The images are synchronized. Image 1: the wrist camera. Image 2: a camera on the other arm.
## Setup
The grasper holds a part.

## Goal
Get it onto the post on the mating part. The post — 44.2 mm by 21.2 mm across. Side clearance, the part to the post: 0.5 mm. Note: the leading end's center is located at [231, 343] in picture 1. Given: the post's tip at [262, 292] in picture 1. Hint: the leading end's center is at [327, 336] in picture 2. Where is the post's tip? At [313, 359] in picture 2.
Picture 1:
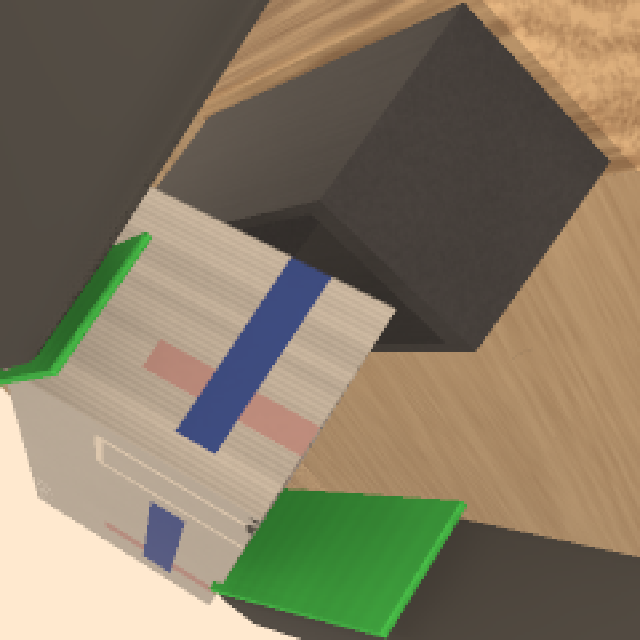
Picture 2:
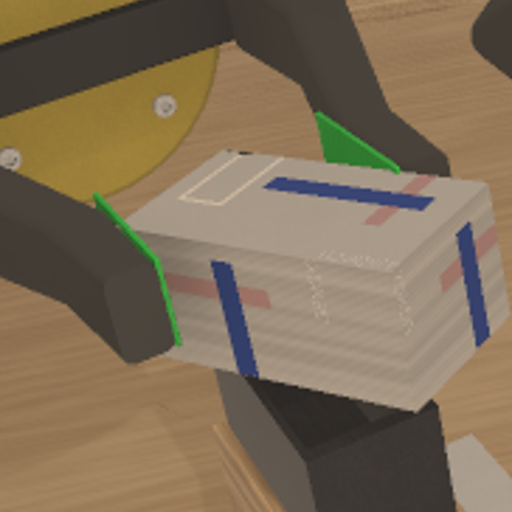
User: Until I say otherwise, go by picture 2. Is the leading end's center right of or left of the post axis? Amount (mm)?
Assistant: 3 mm right

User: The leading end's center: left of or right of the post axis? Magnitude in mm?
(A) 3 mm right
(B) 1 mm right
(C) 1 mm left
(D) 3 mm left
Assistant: A

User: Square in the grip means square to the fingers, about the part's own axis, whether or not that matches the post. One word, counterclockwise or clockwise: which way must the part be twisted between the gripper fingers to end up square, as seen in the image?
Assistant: clockwise

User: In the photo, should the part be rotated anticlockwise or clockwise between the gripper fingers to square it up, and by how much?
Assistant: It should be rotated 30° clockwise between the fingers.

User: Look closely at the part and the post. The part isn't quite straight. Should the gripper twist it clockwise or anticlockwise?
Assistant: clockwise

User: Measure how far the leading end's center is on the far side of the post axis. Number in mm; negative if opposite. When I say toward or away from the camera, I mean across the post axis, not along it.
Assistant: -3

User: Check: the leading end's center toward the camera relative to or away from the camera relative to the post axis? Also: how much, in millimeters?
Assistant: 3 mm toward

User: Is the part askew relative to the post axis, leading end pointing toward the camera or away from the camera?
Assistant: Toward

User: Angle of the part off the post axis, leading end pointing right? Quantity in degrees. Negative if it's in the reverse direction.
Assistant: 1

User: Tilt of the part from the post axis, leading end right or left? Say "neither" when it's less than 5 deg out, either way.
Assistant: neither
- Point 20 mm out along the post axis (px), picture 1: [155, 438]
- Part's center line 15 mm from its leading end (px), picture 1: [159, 451]
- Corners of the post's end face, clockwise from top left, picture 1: [109, 250], [319, 200], [476, 351], [224, 353]
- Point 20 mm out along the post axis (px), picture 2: [289, 250]
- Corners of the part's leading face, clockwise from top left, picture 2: [150, 355], [253, 271], [510, 316], [417, 413]
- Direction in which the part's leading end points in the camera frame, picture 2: [0.16, 0.89, 0.42]
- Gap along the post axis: 5 mm
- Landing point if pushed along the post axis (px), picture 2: [333, 364]
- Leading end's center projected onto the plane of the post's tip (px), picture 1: [259, 306]

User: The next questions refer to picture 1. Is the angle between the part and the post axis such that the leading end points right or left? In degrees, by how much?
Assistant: 2 deg left
